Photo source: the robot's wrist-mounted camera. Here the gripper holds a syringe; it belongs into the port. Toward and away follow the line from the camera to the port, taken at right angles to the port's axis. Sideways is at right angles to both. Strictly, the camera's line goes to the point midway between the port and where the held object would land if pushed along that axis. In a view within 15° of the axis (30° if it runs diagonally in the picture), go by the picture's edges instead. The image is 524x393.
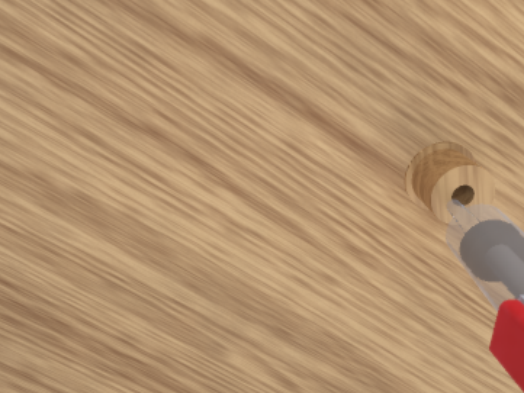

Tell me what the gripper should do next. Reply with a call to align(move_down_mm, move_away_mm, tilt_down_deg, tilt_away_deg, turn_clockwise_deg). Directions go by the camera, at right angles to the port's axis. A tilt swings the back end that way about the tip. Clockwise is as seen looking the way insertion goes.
align(-4.0, 0.5, -3, 3, 0)
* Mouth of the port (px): (462, 195)
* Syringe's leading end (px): (453, 205)
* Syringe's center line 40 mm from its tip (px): (511, 270)
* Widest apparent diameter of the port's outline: 24 px
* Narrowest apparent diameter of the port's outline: 20 px
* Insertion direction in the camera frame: [-0.03, -0.42, 0.91]
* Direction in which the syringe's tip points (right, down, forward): [0.04, -0.42, 0.91]
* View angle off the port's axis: 32°
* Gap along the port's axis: 1 mm
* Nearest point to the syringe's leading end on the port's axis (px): (464, 197)
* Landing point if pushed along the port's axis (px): (451, 204)
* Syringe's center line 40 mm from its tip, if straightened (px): (523, 270)
